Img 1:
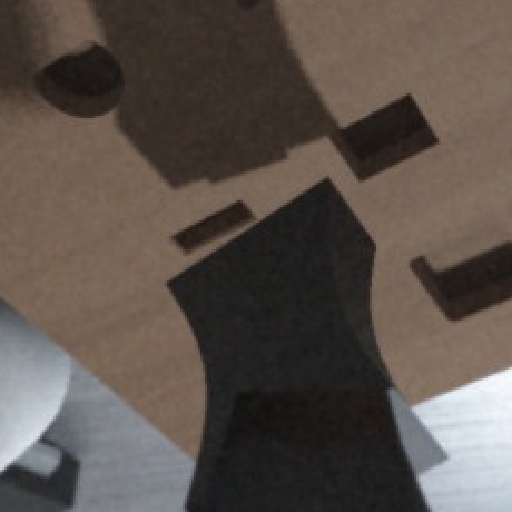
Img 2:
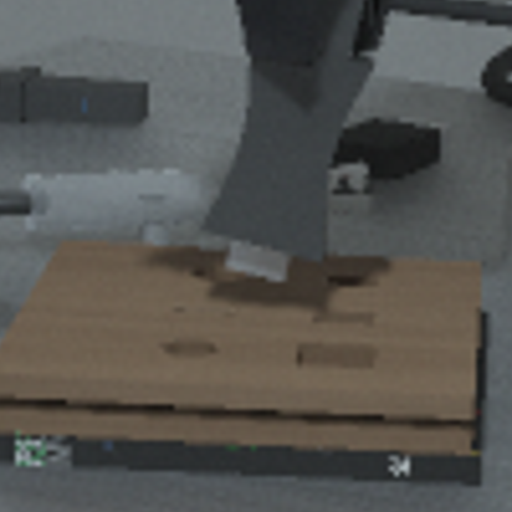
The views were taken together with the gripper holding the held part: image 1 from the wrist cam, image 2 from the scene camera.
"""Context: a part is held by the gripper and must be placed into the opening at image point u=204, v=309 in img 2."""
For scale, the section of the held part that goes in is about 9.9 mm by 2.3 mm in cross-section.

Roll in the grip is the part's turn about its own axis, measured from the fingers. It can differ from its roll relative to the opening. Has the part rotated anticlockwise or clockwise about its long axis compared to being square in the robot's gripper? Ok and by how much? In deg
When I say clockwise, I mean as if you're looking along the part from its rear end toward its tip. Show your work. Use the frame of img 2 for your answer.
Across its tip, its midline runs from [227, 266] to [282, 280]
Square in the fingers, that would run from [232, 264] to [277, 282]
So it's rolled about 30° anticlockwise
Answer: 30° anticlockwise

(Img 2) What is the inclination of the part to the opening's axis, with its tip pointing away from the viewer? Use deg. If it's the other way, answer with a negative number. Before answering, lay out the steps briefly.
If it were straight, the part would be seen about 75° from end-on
It's seen about 77° from end-on
Its rear end leans 77 - 75 = 2° away from the viewer, so its tip points toward the viewer
Answer: -2

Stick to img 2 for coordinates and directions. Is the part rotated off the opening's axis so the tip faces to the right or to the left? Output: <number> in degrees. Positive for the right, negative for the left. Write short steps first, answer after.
Tip at [254, 273]
30 mm back along its center line: [298, 106]
If it were straight, that would be at [260, 102]
The difference has a component of 38.5 px to the right
At about 6.03 px/mm, that's 38.5 / 6.03 = 6.4 mm
Its rear end leans asin(6.4 / 30) = 12° that way, so its tip points to the left
Answer: -12

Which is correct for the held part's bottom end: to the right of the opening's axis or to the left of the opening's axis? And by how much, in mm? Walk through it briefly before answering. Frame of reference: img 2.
Tip at [254, 273], opening at [204, 309]
Gap along the axis ≈ 6.8 mm
Pushed straight in, it lands at [253, 311]
Its miss has a component of 49.0 px to the right
Scale that way ≈ 5.95 px/mm
Offset = 49.0 / 5.95 = 8.2 mm
Answer: 8.2 mm right
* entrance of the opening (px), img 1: [212, 228]
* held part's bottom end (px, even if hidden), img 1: [265, 235]
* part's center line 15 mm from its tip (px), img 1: [281, 312]
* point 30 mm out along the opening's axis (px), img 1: [195, 419]
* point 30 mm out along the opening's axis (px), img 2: [209, 138]
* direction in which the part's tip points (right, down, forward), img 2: [-0.28, 0.94, 0.19]
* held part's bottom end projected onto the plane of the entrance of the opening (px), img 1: [266, 196]

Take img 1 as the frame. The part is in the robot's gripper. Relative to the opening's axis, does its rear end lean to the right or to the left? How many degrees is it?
7° right

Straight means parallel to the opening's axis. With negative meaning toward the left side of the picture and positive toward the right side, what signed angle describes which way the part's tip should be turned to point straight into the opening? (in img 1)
+7°
